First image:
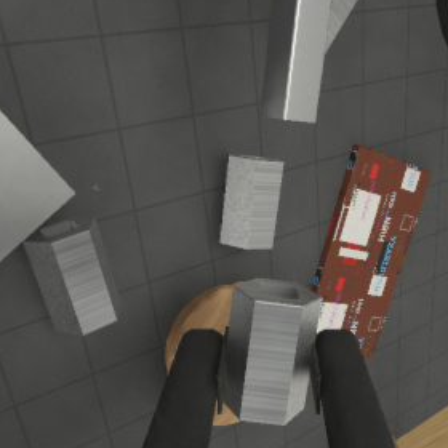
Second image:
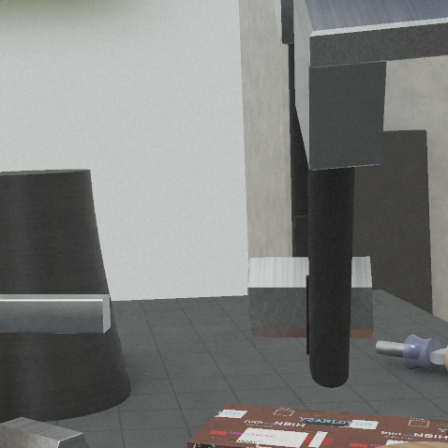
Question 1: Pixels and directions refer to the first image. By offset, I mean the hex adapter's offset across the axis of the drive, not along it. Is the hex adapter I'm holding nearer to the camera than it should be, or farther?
It's nearer than it should be.
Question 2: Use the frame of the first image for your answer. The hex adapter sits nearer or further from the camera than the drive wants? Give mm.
Nearer, 3.4 mm.
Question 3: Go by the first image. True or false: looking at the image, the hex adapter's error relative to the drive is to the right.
True
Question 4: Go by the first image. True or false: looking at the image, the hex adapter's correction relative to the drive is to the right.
False
